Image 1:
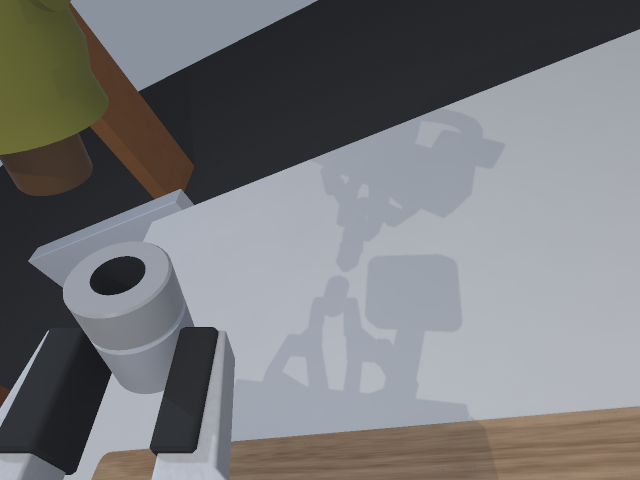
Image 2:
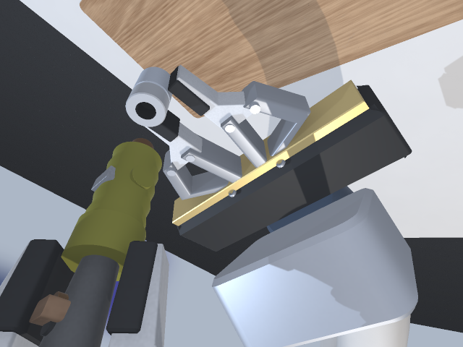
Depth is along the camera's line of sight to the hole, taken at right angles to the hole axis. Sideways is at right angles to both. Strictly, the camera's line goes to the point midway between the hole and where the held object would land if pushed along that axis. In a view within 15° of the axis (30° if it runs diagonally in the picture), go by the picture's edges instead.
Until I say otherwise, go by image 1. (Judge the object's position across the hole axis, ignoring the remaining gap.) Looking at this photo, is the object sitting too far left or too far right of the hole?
It's sitting too far left.
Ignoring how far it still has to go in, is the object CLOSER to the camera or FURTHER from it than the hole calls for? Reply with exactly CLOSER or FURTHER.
CLOSER
